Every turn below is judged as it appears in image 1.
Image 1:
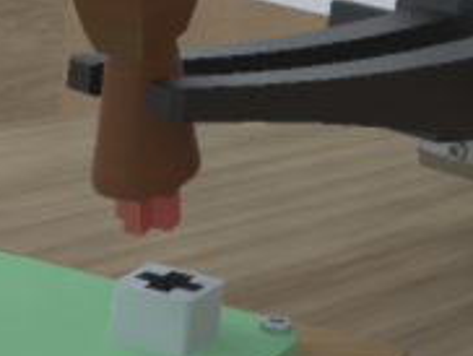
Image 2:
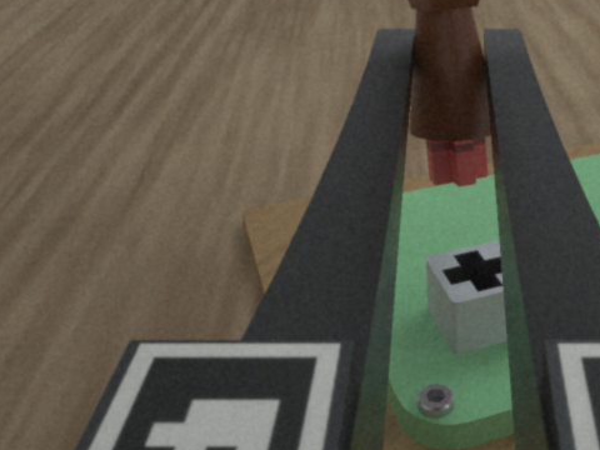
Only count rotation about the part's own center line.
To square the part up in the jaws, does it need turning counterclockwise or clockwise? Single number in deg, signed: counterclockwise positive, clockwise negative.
-17
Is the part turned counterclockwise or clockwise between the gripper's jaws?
Counterclockwise
